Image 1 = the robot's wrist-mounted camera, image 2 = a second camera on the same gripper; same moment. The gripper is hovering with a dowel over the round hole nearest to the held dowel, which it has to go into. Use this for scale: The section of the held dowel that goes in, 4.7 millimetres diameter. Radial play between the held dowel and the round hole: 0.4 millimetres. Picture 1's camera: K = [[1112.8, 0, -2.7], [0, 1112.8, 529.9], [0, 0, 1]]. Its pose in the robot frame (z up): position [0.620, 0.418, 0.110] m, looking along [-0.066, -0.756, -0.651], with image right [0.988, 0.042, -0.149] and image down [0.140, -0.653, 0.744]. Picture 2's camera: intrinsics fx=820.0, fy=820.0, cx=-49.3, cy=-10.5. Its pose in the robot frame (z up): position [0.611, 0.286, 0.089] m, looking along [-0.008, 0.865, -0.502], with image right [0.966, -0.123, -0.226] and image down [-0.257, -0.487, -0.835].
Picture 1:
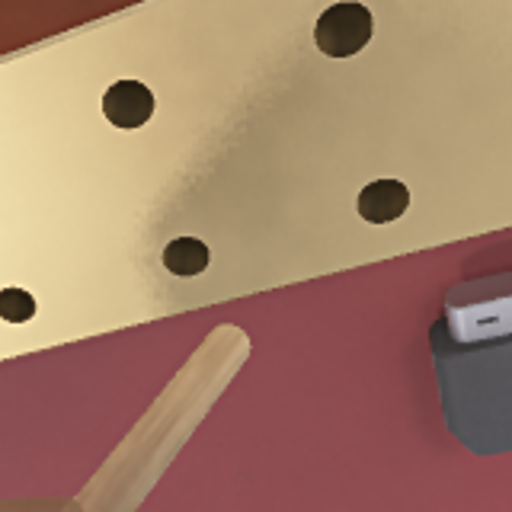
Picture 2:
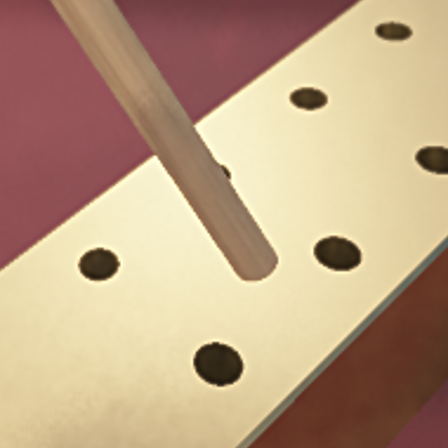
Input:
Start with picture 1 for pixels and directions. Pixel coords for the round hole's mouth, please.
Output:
(186, 257)
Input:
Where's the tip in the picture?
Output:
(230, 343)
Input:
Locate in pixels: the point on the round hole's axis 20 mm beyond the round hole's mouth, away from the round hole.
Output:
(178, 369)
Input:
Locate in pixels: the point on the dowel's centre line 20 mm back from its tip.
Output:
(162, 430)
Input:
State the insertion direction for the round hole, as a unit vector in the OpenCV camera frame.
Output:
[0.15, -0.74, 0.65]
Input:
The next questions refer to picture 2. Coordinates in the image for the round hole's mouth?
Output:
(218, 363)
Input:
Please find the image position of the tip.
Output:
(258, 266)
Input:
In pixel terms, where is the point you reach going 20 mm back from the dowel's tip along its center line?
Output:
(167, 129)
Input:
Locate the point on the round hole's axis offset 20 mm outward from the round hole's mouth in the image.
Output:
(205, 244)
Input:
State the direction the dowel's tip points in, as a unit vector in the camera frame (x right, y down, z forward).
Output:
[0.56, 0.77, 0.31]
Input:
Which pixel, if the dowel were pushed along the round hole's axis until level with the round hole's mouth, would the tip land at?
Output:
(263, 352)
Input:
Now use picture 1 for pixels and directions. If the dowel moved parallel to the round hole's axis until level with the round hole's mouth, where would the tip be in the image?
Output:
(231, 262)
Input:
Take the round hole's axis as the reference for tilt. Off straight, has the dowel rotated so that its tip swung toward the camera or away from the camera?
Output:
Away from the camera
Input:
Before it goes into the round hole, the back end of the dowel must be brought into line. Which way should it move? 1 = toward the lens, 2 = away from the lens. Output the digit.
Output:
2
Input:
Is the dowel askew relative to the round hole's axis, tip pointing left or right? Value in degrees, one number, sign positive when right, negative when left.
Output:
18
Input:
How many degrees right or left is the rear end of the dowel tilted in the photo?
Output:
18° left.
